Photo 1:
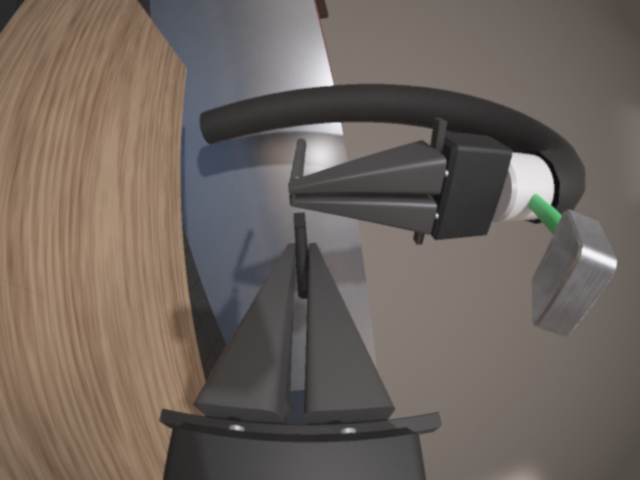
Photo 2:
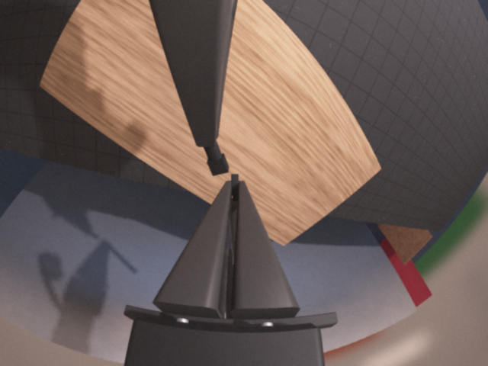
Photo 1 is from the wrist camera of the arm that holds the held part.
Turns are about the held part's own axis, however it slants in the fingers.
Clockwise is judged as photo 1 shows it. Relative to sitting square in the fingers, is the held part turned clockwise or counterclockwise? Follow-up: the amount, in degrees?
0.6° clockwise

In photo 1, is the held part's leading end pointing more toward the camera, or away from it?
Away

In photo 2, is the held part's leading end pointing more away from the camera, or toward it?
Away
